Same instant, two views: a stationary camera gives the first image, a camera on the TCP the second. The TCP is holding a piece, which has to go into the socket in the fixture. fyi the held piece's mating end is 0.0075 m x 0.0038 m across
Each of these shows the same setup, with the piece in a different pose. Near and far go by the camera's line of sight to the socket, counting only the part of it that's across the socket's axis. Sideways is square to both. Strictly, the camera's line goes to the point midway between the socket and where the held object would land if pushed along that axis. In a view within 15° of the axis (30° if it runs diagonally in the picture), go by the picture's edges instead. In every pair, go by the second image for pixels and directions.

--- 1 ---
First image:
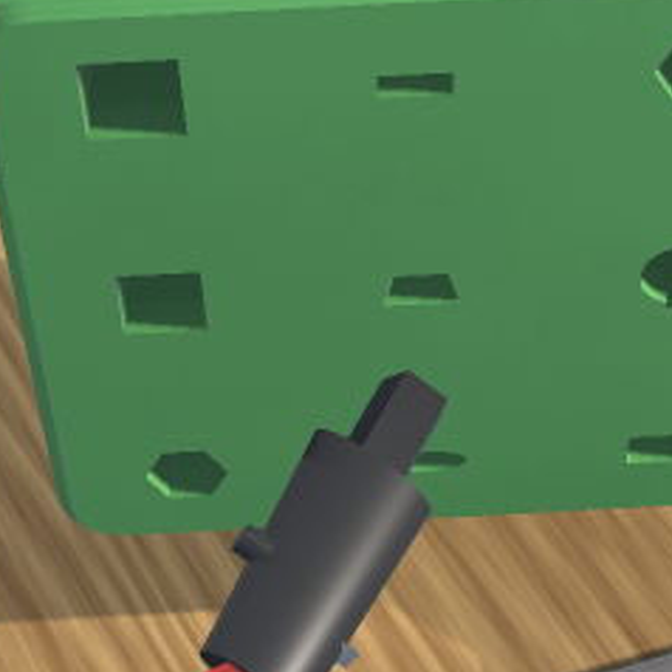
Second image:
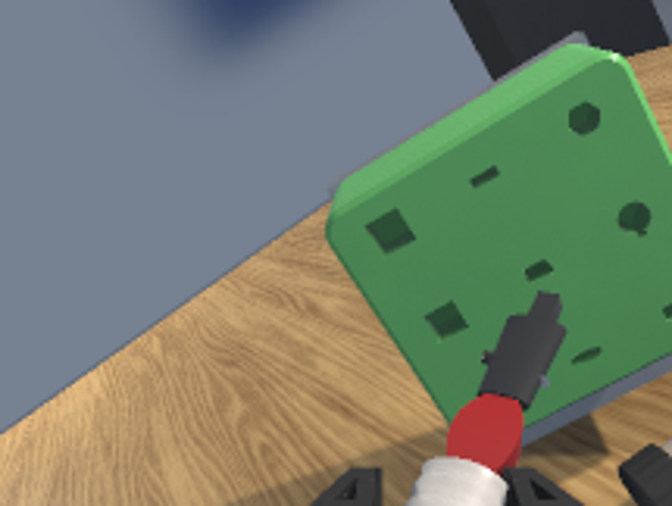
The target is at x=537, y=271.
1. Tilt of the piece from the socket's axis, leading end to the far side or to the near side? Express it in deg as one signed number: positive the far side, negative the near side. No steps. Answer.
-1
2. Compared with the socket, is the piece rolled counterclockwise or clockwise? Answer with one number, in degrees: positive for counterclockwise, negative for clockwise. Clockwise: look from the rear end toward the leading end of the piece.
-31
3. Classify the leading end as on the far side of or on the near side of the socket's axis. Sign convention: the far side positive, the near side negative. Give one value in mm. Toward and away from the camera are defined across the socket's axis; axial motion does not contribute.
3
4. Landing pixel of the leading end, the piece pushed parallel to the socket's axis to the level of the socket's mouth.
x=541, y=283

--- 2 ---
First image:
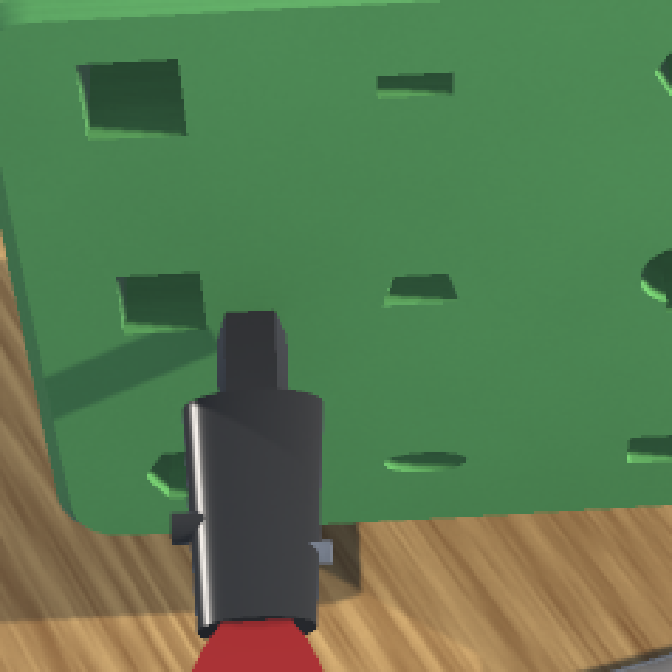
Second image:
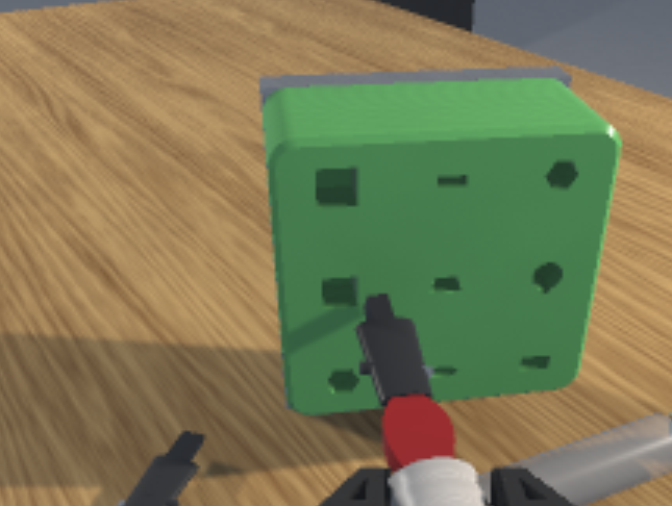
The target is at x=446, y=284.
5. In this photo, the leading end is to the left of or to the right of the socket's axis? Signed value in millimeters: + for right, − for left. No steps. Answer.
-18
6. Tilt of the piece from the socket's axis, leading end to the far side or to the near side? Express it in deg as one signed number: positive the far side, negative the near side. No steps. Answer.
0
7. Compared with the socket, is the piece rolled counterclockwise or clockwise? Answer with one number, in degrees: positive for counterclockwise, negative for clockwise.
0
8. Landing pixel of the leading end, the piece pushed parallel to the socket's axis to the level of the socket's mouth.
x=376, y=297

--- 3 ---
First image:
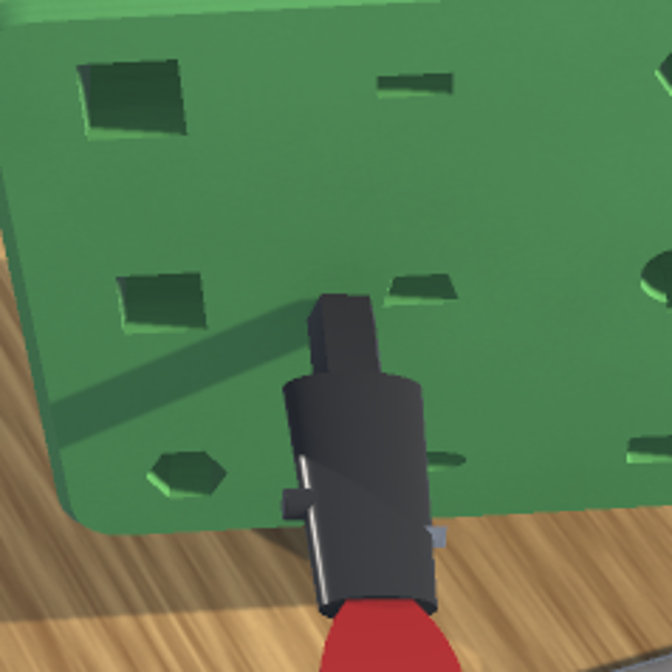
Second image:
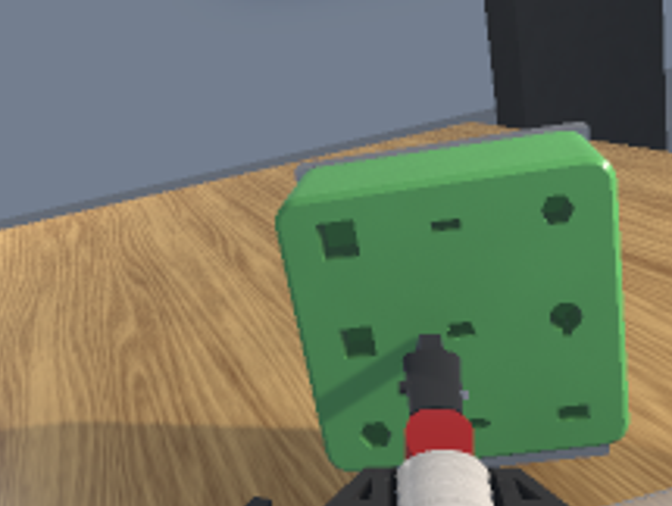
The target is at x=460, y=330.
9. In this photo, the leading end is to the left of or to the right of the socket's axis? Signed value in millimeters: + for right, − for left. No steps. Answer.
-8
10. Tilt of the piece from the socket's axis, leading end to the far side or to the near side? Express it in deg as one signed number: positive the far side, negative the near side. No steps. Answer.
0
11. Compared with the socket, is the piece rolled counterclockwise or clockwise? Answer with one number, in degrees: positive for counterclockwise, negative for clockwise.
-9
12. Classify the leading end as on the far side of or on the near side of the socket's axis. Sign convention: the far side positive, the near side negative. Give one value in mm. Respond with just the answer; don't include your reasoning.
3
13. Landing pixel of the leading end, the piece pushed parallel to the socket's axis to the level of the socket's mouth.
x=429, y=339
